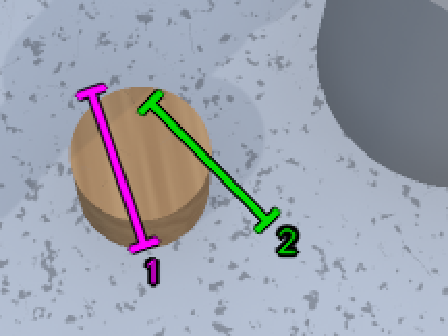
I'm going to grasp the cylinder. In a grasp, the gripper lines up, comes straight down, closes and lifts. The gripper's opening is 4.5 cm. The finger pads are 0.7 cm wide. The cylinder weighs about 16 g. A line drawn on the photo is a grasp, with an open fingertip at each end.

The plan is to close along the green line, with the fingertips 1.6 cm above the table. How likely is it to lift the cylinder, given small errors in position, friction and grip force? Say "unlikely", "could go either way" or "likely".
unlikely
